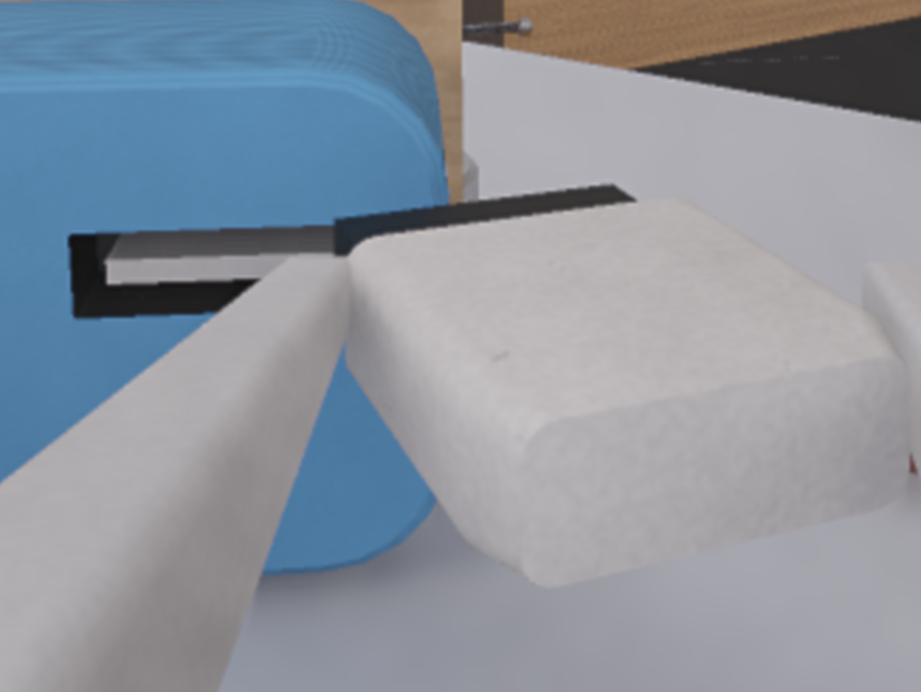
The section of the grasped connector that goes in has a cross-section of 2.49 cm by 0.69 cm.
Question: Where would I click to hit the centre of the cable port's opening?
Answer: (225, 271)
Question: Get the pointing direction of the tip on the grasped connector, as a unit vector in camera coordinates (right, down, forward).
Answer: [-0.41, -0.19, 0.89]
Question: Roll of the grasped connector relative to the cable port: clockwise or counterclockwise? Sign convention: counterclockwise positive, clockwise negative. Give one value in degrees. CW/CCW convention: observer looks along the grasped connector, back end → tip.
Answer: 0
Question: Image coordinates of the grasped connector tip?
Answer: (477, 238)
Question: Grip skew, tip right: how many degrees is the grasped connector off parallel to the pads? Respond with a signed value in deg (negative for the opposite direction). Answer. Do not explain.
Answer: -25
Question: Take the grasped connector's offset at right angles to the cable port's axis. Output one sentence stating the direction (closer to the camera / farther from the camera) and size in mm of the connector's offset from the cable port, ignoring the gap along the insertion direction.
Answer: The connector is 5.7 mm closer to the camera.
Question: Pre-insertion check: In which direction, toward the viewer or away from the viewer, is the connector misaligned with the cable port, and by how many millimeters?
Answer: Toward the viewer, 5.7 mm
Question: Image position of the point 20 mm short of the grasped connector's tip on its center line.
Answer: (570, 323)
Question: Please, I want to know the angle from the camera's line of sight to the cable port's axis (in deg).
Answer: 21
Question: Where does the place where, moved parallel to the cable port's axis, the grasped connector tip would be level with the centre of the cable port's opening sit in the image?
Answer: (475, 224)
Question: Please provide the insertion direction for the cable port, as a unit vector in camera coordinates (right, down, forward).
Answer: [-0.13, -0.19, 0.97]
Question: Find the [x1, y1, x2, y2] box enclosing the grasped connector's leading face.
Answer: [332, 182, 612, 298]
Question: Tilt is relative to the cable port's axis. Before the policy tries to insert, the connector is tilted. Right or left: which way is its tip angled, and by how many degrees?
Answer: Left, 17 degrees
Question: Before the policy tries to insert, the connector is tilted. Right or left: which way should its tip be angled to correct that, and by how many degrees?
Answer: Right, 17 degrees
